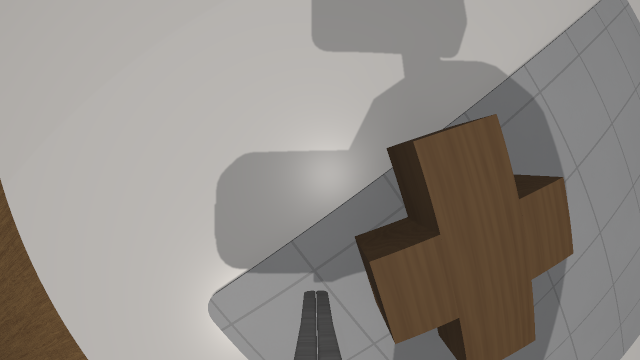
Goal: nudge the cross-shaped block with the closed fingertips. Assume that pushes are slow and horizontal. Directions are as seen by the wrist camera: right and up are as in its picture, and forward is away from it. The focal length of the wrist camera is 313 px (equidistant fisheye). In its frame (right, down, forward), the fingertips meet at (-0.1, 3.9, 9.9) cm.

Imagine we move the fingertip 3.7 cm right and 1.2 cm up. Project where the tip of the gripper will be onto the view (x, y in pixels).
(425, 260)

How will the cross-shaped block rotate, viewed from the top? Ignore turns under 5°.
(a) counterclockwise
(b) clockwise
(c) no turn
c

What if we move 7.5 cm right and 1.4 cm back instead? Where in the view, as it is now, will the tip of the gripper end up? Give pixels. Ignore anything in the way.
(534, 294)
